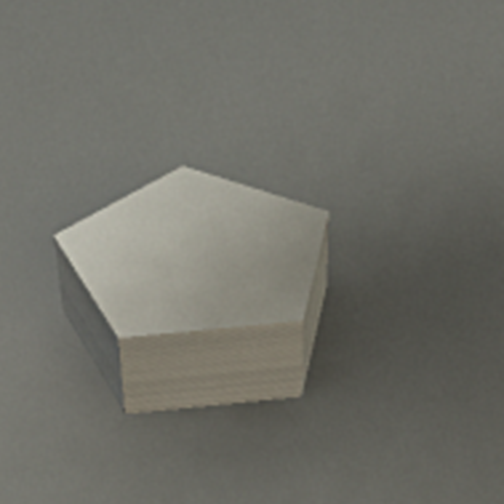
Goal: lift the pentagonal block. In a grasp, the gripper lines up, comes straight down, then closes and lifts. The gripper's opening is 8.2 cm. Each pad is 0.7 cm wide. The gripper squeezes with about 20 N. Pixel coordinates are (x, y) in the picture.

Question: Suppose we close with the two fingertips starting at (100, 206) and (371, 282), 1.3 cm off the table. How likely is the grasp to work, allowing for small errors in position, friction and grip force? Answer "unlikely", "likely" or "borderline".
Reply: likely
